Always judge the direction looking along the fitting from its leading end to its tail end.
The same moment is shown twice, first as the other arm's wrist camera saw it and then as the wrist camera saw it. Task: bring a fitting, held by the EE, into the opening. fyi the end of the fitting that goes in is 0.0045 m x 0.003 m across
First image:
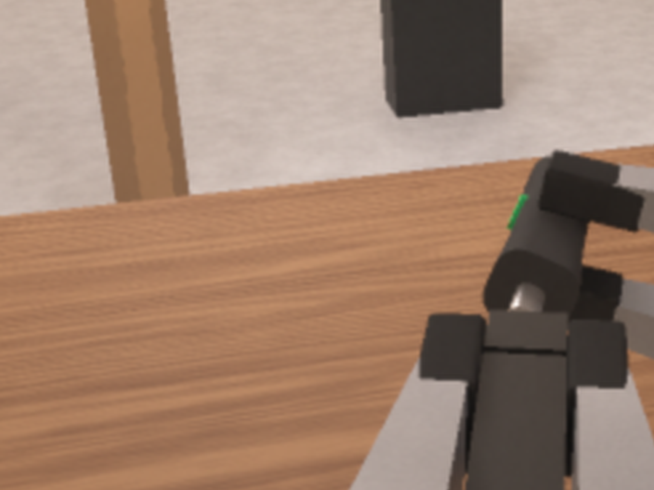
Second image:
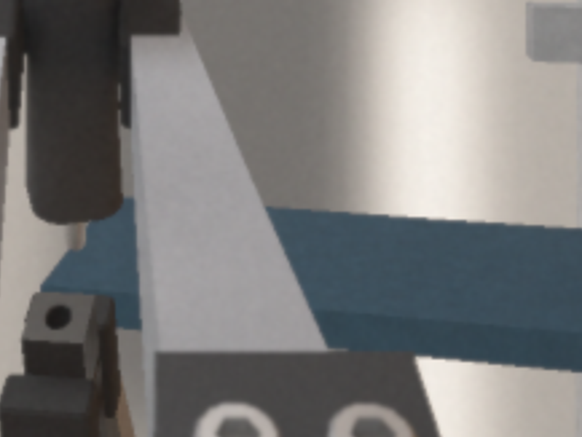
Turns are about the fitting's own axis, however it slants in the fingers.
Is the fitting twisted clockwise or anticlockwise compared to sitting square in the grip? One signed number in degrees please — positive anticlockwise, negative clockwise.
-11
